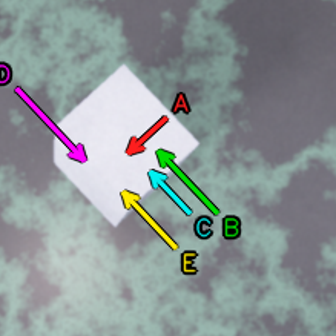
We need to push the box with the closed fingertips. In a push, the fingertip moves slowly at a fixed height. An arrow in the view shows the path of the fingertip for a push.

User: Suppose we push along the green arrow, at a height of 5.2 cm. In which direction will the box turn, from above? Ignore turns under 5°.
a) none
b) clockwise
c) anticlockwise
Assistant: c
